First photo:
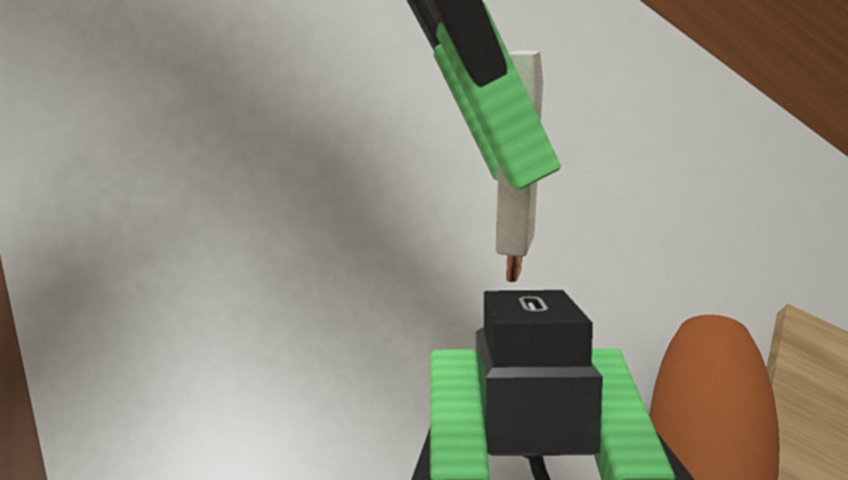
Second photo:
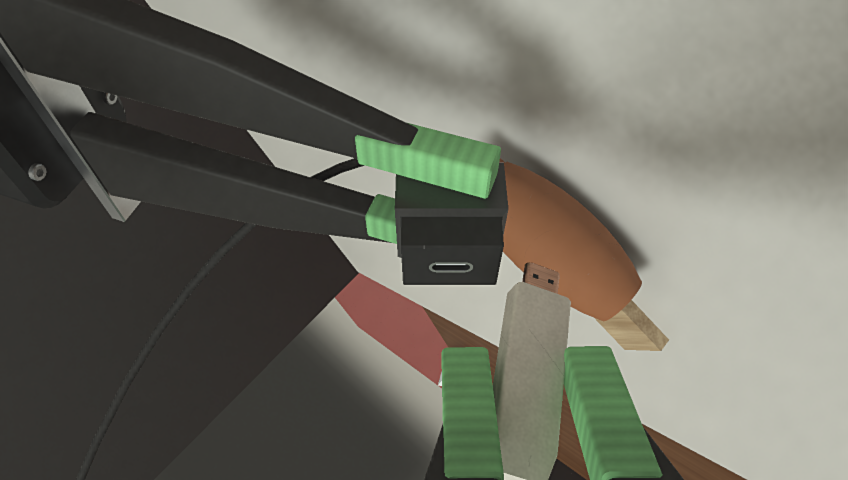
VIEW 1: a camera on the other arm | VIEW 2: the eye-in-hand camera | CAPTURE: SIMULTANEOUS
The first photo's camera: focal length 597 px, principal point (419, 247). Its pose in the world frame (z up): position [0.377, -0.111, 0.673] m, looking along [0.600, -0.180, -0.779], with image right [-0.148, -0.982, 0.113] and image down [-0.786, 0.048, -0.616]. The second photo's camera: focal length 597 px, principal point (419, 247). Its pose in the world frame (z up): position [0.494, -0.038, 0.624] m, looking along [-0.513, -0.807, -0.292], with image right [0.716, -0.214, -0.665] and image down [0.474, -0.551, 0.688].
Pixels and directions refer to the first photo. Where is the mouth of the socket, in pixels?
(532, 303)

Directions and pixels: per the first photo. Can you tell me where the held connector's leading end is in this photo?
(514, 275)

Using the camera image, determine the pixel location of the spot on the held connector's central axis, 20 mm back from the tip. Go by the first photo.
(518, 186)

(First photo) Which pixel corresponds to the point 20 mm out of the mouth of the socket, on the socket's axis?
(534, 195)

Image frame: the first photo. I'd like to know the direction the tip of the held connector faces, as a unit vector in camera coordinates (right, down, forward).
[0.02, 0.93, 0.37]

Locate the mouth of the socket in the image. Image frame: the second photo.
(450, 267)

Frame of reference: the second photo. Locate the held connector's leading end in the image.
(542, 268)

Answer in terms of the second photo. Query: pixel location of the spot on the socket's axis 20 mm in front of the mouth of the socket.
(453, 348)

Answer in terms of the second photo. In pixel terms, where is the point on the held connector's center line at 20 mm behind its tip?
(532, 349)

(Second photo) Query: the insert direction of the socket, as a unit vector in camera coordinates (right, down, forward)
[0.00, -0.83, 0.56]

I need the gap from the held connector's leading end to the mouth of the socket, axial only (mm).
0.9 mm

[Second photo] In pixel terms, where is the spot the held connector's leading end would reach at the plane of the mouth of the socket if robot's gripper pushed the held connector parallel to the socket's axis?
(541, 265)

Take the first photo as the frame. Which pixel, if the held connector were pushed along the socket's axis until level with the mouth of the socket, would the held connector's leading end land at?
(513, 279)

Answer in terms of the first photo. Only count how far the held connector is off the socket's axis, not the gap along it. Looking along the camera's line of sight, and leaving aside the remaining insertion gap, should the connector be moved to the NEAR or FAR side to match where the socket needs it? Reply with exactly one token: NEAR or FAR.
NEAR

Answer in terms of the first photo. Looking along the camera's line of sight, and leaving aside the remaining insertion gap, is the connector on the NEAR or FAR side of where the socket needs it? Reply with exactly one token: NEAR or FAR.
FAR

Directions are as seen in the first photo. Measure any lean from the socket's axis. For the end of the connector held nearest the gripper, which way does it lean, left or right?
right

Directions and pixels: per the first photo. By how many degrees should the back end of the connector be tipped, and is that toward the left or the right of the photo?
2°, toward the left.

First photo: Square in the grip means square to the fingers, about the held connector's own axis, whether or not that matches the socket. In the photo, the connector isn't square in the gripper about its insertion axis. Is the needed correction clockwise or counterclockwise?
Counterclockwise

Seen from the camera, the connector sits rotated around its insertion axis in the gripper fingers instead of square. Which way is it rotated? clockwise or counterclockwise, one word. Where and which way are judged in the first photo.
clockwise

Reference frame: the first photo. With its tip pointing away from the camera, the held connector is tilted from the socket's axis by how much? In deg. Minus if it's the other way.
12

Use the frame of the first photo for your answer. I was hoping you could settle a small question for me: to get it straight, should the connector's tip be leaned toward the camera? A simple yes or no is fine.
Yes

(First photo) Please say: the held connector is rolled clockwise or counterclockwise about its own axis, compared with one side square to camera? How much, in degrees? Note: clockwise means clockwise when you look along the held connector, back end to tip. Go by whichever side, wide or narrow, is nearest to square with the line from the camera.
Clockwise, 9°

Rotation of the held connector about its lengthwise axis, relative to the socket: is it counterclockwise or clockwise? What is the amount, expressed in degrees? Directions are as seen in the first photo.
Clockwise, 17°

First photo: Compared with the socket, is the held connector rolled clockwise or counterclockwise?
Clockwise
